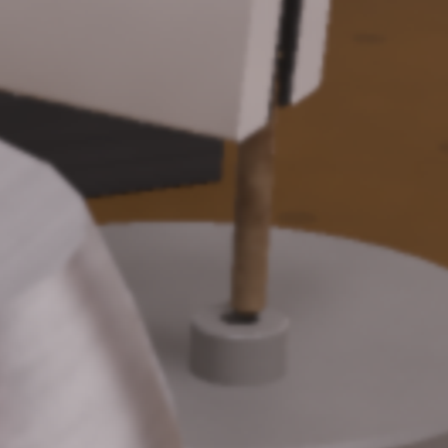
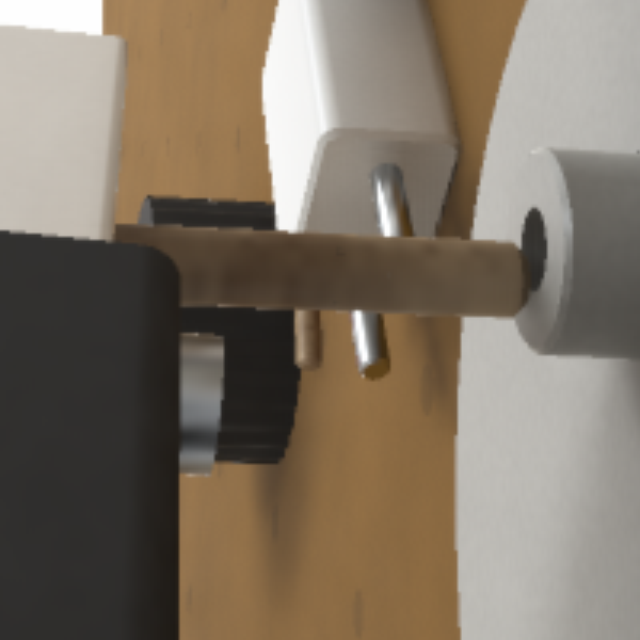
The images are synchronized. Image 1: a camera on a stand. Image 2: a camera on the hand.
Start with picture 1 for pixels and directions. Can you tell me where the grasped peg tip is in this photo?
x=247, y=311
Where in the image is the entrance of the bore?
x=239, y=318
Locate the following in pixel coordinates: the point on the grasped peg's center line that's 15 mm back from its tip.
x=253, y=196
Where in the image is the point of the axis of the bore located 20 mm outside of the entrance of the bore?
x=244, y=164
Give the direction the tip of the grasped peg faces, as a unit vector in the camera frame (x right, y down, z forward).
[-0.06, 0.95, 0.29]
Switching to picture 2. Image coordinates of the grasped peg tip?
x=523, y=280
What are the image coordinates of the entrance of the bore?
x=533, y=249
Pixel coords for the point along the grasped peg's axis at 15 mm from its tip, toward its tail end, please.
x=285, y=269
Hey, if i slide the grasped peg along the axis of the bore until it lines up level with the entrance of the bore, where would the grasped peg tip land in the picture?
x=526, y=280
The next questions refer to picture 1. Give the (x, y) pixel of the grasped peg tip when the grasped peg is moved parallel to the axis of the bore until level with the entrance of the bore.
x=247, y=312
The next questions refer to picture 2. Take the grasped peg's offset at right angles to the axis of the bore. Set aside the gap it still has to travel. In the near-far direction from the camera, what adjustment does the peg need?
Move it nearer the camera.
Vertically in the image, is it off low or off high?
Low
